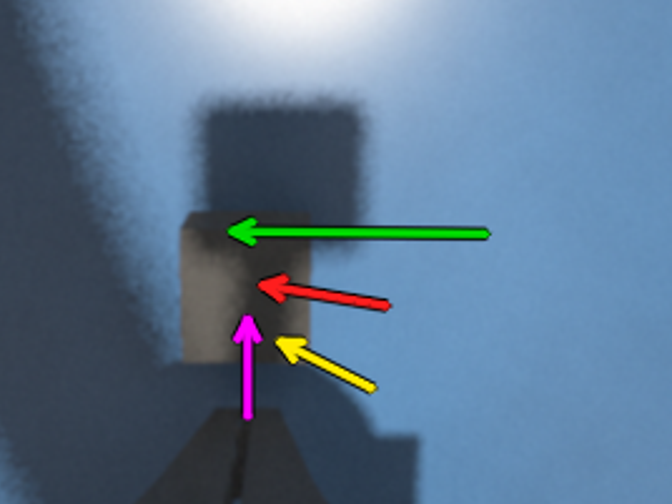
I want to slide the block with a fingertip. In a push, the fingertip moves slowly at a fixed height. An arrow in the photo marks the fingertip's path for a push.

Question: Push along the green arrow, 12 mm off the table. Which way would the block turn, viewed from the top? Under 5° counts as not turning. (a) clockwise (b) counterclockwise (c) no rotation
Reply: b
